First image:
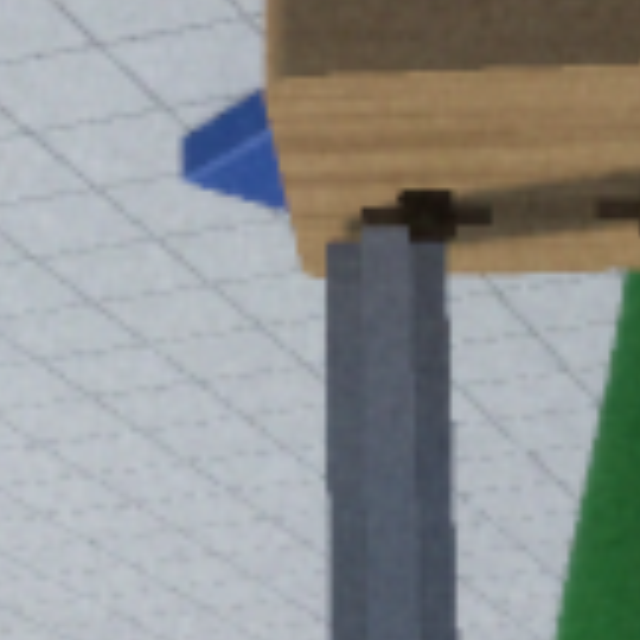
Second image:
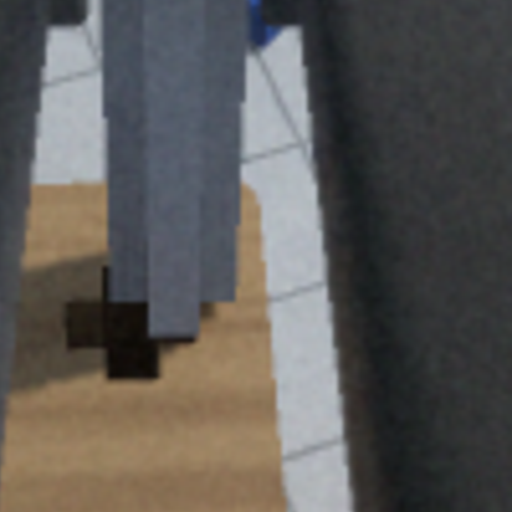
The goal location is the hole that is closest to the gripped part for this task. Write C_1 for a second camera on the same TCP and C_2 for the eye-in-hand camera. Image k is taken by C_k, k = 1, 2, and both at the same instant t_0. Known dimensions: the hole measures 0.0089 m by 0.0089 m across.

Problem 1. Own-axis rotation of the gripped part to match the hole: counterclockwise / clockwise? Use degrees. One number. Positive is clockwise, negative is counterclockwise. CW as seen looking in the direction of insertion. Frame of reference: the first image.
-3
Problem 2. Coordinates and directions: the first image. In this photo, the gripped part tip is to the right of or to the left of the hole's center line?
Left
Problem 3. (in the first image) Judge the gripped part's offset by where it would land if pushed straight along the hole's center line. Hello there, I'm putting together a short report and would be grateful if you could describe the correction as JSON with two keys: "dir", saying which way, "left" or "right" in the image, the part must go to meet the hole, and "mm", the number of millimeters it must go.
{"dir": "right", "mm": 2.9}
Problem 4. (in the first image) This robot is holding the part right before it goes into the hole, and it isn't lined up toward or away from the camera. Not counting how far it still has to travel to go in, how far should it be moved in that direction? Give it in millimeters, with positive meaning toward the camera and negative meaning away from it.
+2.2 mm
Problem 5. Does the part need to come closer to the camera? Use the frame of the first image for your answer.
Yes.
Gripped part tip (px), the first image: (385, 245)
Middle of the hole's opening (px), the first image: (427, 216)
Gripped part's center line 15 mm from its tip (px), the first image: (389, 449)
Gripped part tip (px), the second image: (173, 283)
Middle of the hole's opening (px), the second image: (130, 322)
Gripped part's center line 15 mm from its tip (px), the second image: (173, 160)
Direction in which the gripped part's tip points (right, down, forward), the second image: [0.00, 0.65, 0.76]
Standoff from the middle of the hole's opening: 1.2 mm
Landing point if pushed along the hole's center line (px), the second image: (173, 293)
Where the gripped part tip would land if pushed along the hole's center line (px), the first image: (385, 229)
